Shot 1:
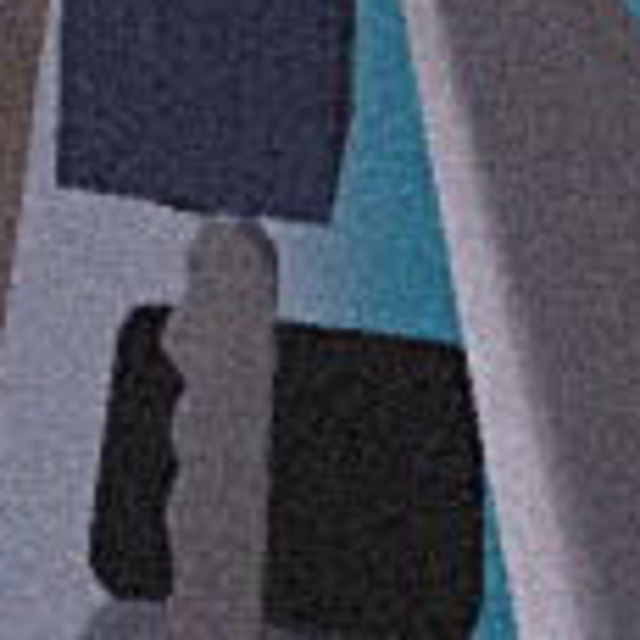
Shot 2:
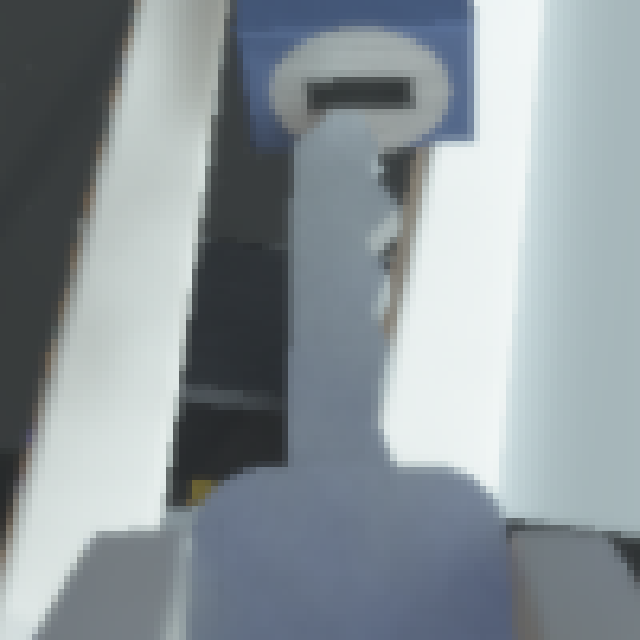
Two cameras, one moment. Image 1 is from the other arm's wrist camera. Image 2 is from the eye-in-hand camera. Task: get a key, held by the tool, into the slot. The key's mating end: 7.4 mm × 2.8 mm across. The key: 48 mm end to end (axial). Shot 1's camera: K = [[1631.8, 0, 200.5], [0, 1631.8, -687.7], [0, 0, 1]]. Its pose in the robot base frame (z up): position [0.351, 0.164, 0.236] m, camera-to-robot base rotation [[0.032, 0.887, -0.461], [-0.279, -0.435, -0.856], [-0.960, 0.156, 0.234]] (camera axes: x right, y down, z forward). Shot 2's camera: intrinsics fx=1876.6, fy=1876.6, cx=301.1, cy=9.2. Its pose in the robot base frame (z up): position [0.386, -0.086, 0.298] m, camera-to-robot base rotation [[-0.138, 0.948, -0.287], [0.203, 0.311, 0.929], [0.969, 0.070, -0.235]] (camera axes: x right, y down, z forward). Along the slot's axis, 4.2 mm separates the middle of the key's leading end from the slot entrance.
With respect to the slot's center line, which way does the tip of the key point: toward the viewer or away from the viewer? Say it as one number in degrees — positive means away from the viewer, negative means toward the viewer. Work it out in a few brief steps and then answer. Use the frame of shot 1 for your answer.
Tip at [223, 210]
20 mm back along its center line: [210, 500]
If it were straight, that would be at [214, 498]
The difference has a component of 2.5 px toward the viewer
At about 11.49 px/mm, that's 2.5 / 11.49 = 0.2 mm
Its rear end leans asin(0.2 / 20) = 1° that way, so its tip points away from the viewer
So: 1
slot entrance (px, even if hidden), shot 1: [209, 154]
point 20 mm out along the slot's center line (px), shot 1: [200, 445]
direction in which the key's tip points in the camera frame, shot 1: [0.04, -1.00, -0.04]
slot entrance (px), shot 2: [359, 92]
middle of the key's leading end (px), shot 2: [346, 126]
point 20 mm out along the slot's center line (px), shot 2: [359, 307]
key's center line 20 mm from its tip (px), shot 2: [348, 353]
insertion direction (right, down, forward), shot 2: [0.02, -0.69, 0.73]
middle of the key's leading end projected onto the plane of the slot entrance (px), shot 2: [347, 84]
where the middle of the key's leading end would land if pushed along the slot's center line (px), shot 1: [225, 148]
